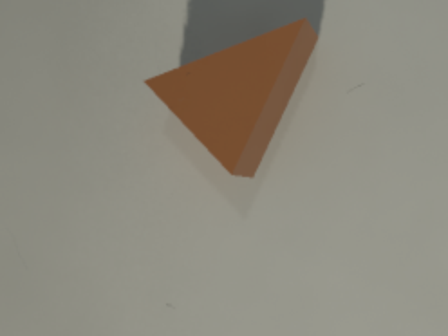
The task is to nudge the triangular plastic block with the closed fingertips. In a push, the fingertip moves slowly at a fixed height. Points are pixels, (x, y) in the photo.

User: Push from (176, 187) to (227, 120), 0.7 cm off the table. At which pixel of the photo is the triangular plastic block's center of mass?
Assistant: (238, 97)

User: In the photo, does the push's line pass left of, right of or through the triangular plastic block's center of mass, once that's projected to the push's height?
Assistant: Through it

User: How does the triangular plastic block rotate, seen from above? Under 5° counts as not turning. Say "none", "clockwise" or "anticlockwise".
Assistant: none
